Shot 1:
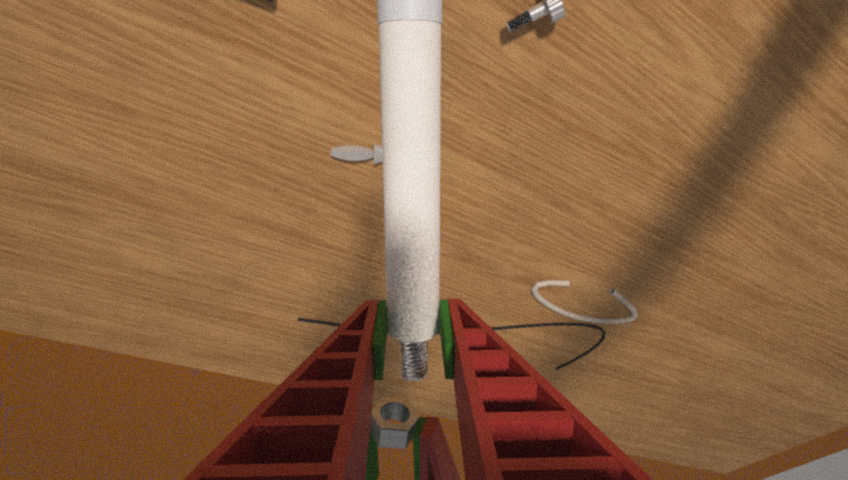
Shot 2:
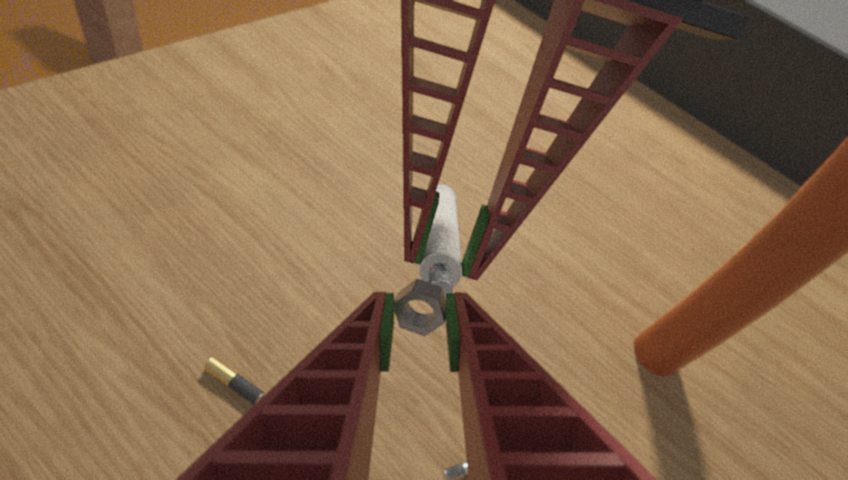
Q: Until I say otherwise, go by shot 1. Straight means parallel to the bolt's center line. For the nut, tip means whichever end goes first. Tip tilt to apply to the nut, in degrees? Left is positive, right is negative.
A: +8.3°

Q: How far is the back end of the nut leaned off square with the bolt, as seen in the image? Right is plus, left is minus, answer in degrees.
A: -8.3°

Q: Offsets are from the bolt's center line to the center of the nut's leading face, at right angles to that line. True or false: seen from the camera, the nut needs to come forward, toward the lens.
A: False

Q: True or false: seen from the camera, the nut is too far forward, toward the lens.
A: True

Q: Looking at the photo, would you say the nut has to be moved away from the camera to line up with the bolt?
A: Yes

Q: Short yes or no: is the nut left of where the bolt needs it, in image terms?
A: Yes

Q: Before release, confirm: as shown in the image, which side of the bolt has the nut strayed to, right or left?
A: Left

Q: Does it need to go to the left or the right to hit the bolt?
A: right

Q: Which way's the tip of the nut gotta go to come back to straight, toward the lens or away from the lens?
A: Away
